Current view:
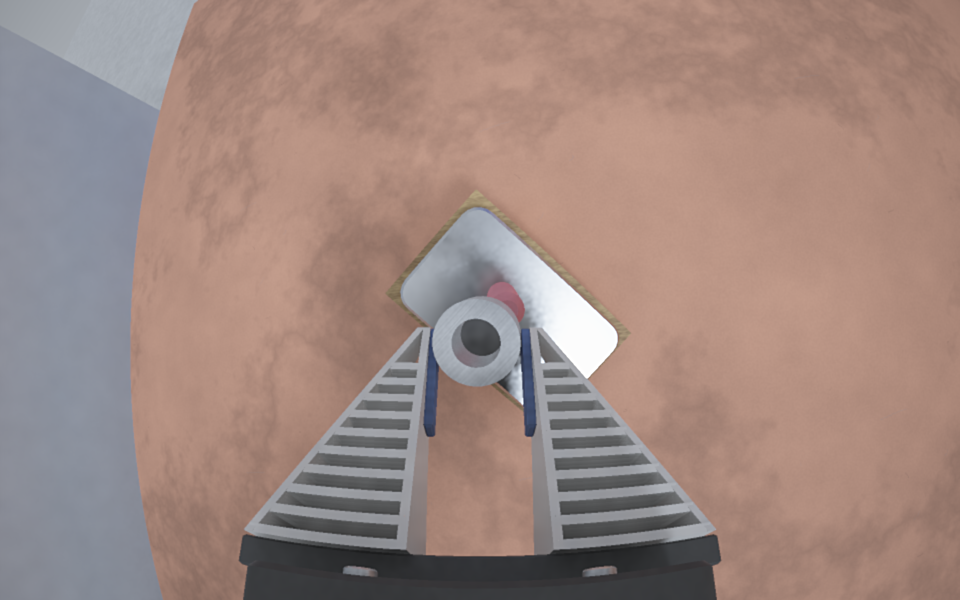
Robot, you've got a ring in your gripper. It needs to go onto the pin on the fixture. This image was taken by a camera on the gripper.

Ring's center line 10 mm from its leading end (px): [478, 340]
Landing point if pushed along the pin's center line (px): [481, 325]

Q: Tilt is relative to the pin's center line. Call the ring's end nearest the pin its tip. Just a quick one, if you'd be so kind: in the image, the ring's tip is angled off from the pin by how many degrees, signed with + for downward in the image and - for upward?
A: +5°

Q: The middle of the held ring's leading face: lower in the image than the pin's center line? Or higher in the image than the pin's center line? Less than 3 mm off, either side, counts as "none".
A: Lower

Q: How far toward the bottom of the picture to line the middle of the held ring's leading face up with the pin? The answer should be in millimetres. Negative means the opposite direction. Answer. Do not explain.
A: -4
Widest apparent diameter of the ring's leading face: 77 px
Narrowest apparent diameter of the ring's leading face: 75 px
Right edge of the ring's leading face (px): [520, 335]

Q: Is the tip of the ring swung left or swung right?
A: It's swung right.

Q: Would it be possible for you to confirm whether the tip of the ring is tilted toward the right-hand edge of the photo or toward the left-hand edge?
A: It is tilted toward the right-hand edge.
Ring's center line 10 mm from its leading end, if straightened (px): [482, 344]
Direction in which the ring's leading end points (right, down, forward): [0.09, -0.05, 0.99]

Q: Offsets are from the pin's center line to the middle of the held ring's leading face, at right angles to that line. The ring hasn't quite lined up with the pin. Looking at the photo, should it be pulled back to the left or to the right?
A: It should be pulled back to the right.

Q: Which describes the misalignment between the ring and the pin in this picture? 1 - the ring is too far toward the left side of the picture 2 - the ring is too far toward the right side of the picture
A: 1
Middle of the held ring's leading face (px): [482, 334]
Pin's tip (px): [507, 311]
